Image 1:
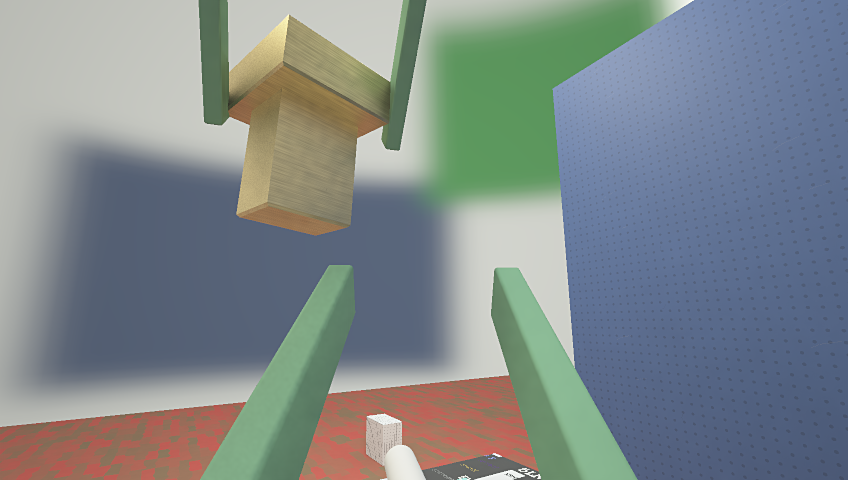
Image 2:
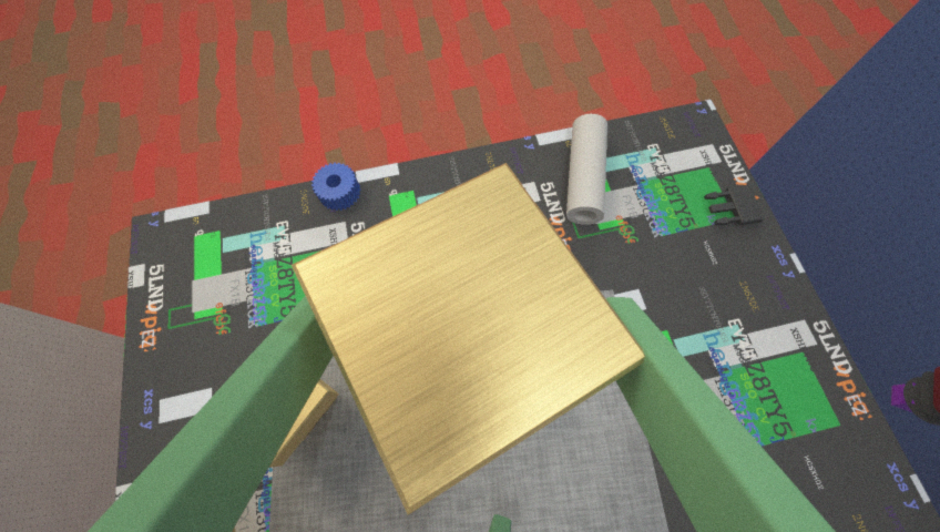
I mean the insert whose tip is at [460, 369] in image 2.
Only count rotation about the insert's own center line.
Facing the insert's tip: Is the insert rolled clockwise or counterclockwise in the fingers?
Clockwise
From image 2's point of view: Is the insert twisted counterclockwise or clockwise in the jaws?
Counterclockwise
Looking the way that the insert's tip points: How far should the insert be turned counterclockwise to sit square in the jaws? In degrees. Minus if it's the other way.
-31
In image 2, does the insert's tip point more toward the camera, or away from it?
Away
